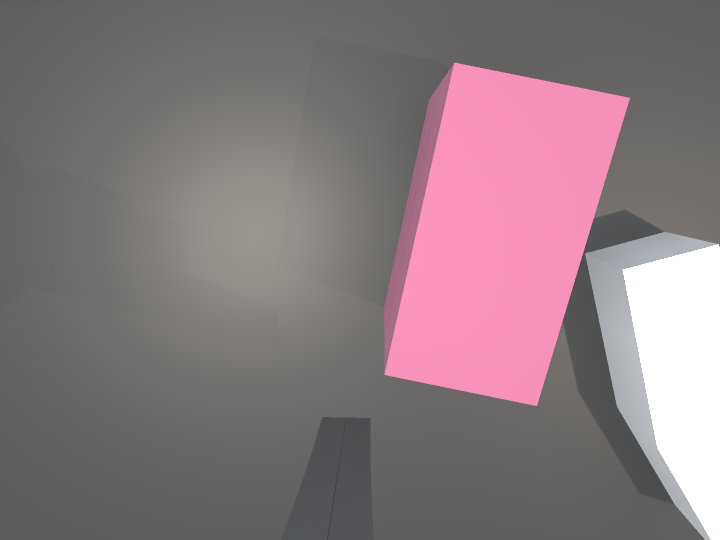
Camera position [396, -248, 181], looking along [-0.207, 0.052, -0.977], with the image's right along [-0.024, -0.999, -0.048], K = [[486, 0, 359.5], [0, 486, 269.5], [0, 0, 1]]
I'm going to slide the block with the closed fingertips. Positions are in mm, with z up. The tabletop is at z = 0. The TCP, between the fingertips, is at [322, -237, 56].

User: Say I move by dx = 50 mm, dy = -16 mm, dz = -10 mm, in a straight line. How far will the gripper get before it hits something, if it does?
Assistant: About 16 mm

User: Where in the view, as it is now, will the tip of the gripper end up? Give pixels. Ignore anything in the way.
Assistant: [399, 255]

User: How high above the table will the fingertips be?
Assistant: 46 mm
